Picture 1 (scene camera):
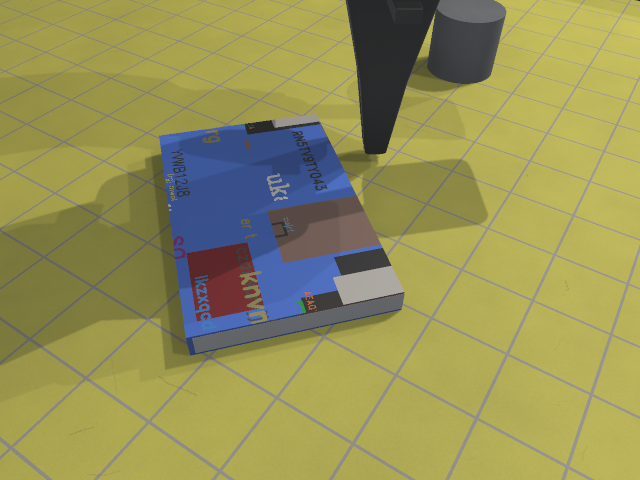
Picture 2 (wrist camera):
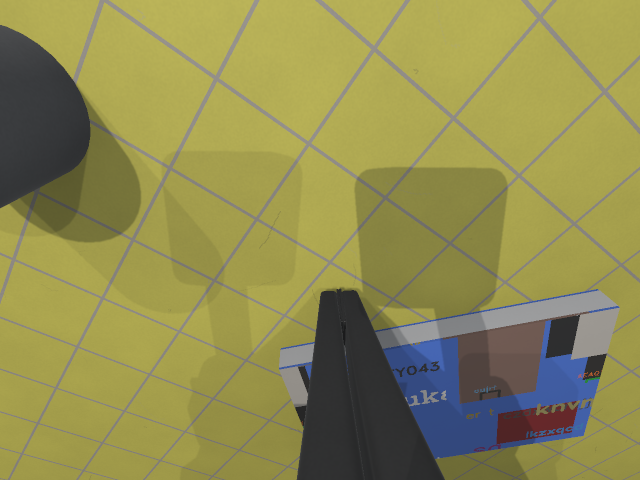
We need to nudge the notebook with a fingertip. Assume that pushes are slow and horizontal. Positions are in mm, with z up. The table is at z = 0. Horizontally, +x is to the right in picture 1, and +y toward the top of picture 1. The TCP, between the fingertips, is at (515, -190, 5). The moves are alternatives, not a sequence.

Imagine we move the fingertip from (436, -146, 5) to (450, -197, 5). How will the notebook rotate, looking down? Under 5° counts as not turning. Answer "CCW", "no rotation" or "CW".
no rotation

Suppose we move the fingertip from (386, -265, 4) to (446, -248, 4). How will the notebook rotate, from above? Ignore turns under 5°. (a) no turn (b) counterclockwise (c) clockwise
a

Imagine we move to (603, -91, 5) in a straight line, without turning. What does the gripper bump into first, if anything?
The plastic cylinder

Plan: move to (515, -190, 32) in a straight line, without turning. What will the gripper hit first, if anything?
Nothing

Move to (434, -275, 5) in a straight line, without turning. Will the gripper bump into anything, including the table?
Yes.

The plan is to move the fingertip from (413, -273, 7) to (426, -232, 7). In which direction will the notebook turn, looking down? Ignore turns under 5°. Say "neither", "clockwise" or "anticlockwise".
clockwise

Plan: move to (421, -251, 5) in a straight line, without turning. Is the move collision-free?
No

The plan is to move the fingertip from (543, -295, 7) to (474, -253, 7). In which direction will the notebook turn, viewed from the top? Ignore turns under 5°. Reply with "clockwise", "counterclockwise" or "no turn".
clockwise

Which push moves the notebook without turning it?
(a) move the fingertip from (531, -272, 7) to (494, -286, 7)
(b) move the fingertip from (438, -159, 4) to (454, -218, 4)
(b)

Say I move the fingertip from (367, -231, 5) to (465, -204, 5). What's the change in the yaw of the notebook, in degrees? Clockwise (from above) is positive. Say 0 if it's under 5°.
36

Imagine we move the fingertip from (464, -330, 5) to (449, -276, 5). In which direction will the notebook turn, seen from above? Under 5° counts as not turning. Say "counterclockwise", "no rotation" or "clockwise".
clockwise
